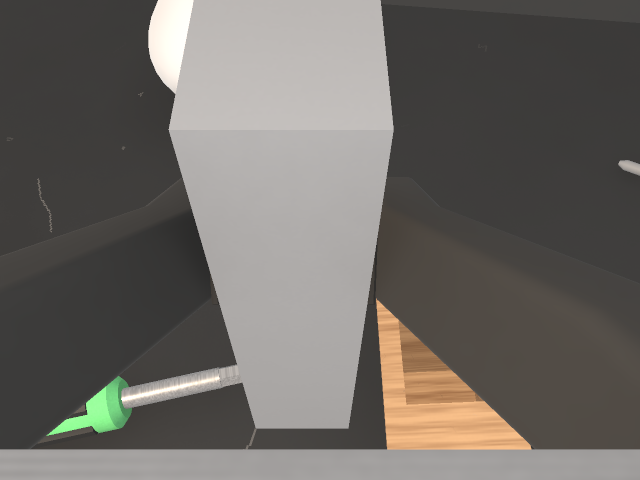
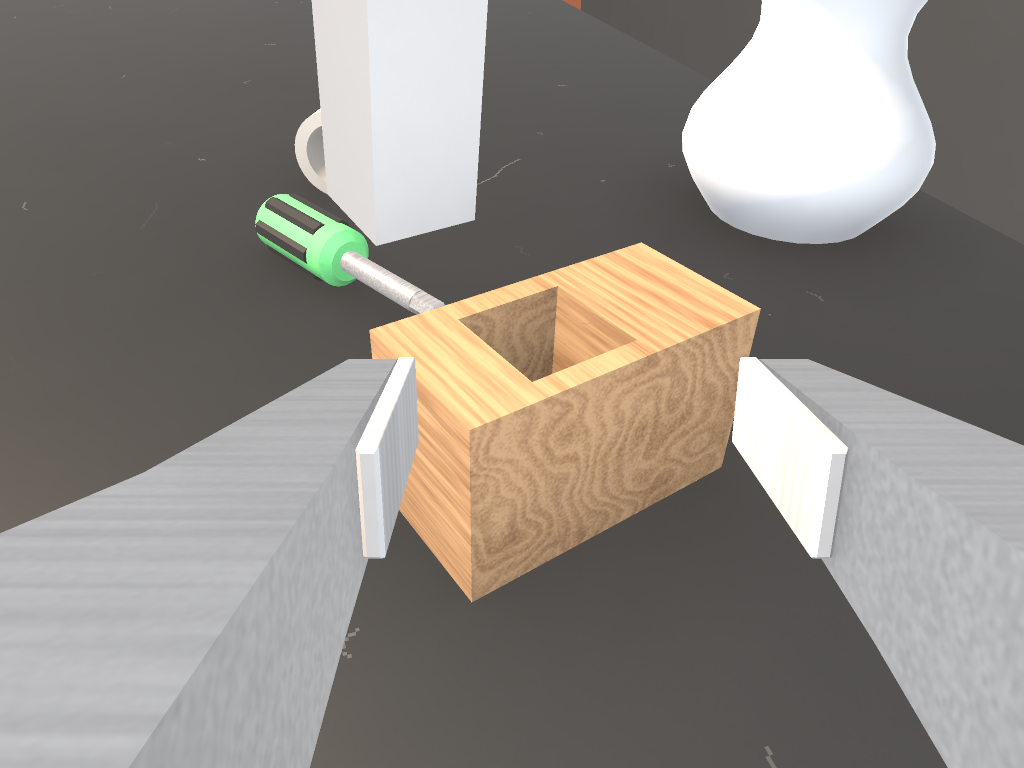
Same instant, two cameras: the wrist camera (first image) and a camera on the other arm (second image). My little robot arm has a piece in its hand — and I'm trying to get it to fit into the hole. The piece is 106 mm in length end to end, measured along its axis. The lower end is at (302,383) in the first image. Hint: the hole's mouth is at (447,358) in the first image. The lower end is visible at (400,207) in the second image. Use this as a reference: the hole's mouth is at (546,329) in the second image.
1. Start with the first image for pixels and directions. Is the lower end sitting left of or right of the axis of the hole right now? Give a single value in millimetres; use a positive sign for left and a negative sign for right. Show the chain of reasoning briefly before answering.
Lower end at (302,383), hole at (447,358)
Gap along the axis ≈ 13.7 mm
Pushed straight in, it lands at (309,400)
Its miss has a component of 140.9 px left
Scale that way ≈ 3.54 px/mm
Offset = 140.9 / 3.54 = 39.8 mm
=> 39.8
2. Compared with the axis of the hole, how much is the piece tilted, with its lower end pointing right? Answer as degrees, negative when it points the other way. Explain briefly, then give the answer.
Lower end at (302,383)
50 mm back along its center line: (297,291)
If it were straight, that would be at (268,291)
The difference has a component of 29.3 px right
At about 5.14 px/mm, that's 29.3 / 5.14 = 5.7 mm
Its top leans asin(5.7 / 50) = 7° that way, so its lower end points left
=> -7
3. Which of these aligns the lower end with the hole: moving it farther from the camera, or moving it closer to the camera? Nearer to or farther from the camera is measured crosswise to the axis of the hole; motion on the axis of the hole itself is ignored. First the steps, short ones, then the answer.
The first image: lower end at (302,383), hole at (447,358)
The second image: lower end at (400,207), hole at (546,329)
Let g be the gap along the axis, d the offset away from the first image's camera, and s the offset to the right in the first image
s ≈ -39.8 mm
In the first image it looks -14.2 mm out along the axis: 0.39 g + 0.88 d + 0.27 s = -14.2
In the second image it looks 24.7 mm out along the axis: 0.85 g + 0.34 d - 0.41 s = 24.7
Solving: g = 13.9 mm, d = -10.1 mm
=> farther
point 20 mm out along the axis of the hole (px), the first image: (452,328)
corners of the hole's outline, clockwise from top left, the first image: (398,320), (485,315), (501,400), (406,404)
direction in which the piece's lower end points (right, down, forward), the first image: [0.00, 0.56, 0.83]
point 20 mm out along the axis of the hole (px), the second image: (551,237)
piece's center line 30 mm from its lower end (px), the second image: (398,65)
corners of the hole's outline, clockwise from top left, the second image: (457,319), (557,285), (637,339), (532,382)
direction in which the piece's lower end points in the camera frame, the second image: [-0.09, 0.74, 0.67]
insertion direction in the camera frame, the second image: [-0.02, 0.80, 0.59]
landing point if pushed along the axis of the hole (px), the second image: (404,263)
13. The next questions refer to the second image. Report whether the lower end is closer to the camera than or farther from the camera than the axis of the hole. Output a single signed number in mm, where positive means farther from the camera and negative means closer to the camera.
28.2
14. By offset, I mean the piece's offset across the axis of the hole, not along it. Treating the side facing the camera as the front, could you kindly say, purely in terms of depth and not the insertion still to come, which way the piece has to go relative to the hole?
Toward the front
